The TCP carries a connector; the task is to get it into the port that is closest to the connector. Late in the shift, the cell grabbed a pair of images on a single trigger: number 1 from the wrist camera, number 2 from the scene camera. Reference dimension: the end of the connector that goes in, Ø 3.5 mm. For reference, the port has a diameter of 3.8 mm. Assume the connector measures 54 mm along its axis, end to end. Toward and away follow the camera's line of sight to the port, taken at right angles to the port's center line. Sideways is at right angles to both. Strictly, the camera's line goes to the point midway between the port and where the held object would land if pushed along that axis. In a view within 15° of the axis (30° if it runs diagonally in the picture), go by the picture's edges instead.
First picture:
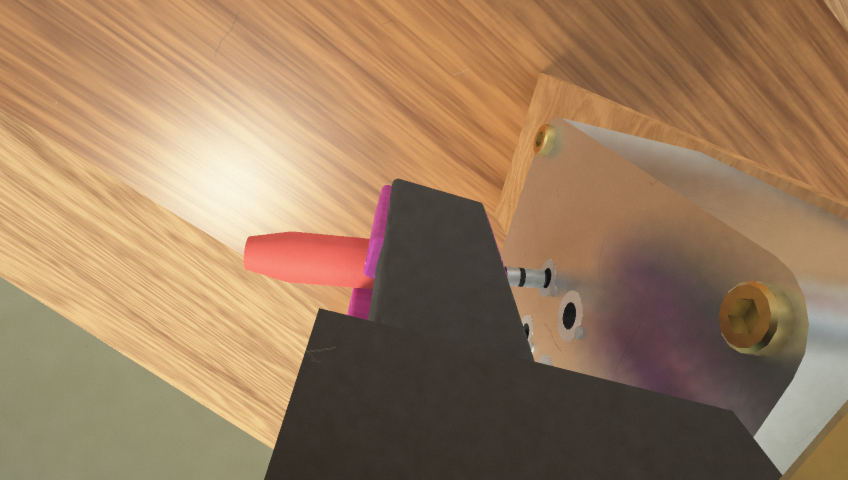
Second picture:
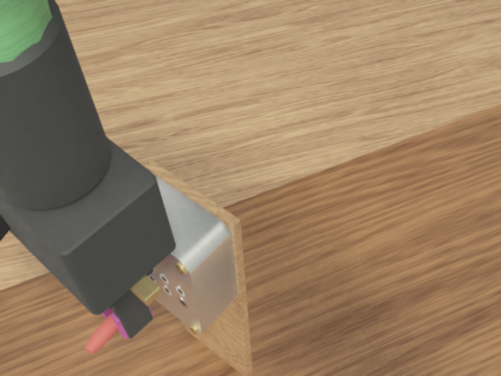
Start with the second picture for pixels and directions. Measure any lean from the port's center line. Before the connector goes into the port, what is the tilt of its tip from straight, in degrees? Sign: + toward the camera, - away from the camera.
-2.9°

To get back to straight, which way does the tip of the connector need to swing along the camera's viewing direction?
Toward the camera

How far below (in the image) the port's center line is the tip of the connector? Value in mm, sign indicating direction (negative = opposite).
0.5

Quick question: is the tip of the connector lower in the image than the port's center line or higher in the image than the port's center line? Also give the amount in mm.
lower, 0.5 mm

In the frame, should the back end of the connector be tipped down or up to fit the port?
up

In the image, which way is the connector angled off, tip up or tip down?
Tip up
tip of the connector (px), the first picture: x=544, y=279
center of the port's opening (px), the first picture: x=546, y=278
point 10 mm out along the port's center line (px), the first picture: x=496, y=268
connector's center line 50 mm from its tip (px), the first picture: x=269, y=254
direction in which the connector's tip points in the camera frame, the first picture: [0.99, 0.10, 0.13]
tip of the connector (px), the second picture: x=152, y=279
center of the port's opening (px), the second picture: x=151, y=278
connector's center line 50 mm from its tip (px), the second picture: x=92, y=345
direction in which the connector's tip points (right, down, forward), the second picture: [0.57, -0.65, 0.50]
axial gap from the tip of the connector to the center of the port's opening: 0.3 mm
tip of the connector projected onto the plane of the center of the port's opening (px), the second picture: x=152, y=279
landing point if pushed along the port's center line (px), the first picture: x=545, y=279
